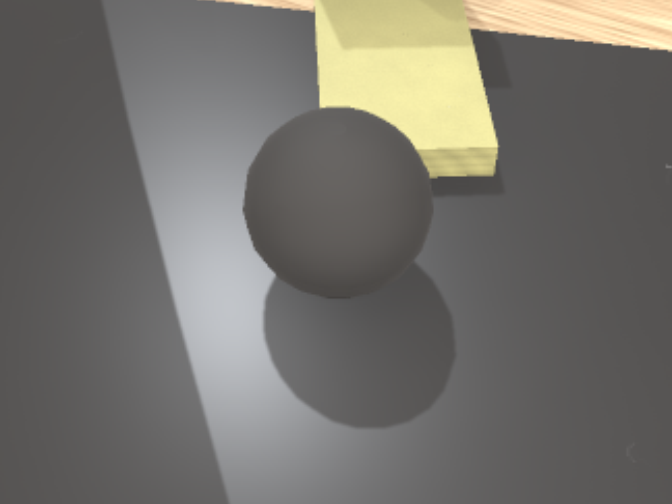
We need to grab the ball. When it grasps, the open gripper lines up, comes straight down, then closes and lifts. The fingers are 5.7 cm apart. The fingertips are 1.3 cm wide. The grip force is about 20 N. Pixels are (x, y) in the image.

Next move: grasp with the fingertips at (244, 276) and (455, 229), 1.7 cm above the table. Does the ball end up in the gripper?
Yes
